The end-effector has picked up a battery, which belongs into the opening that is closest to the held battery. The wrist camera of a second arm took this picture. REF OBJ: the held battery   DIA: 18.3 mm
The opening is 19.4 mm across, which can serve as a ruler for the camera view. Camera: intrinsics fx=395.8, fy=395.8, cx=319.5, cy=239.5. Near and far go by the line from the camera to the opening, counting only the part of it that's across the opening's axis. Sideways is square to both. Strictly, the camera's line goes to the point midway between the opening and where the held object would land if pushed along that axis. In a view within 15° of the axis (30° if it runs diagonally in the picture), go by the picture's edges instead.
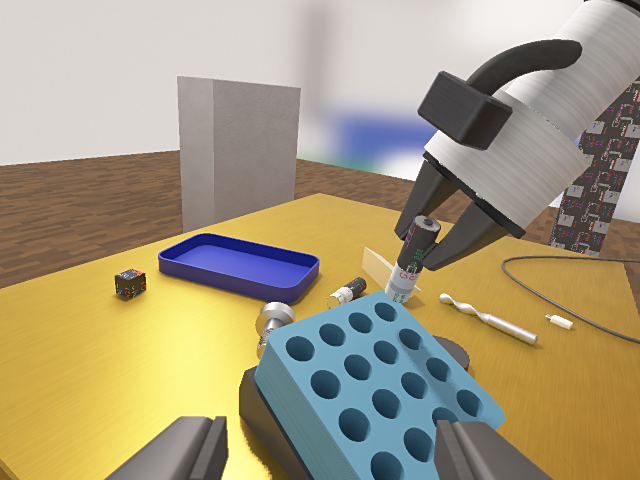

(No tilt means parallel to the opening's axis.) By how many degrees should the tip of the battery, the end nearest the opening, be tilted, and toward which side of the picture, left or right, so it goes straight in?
6° to the left
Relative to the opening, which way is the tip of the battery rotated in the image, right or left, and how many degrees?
Right, 6 degrees
